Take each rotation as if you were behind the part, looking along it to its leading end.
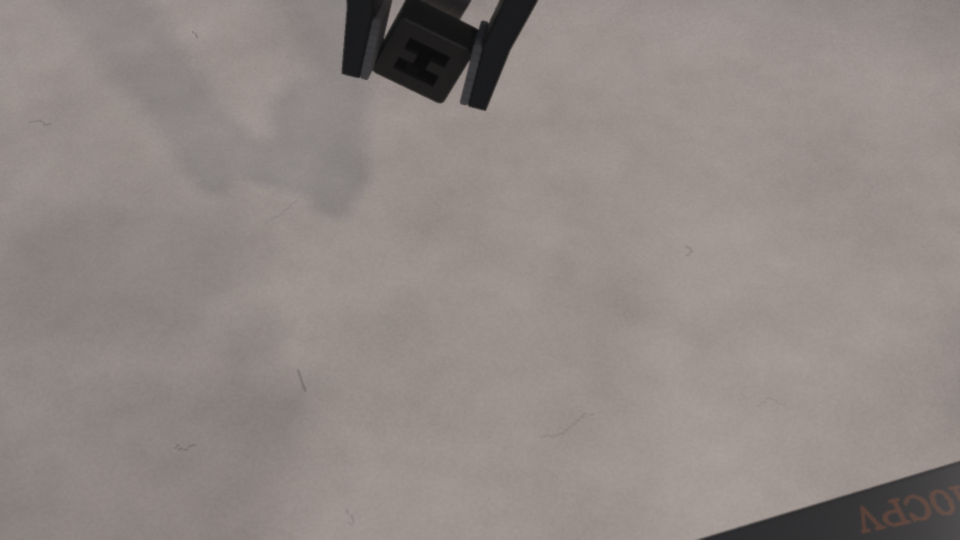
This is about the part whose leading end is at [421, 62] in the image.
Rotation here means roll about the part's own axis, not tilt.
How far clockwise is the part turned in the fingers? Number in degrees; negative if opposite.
-14
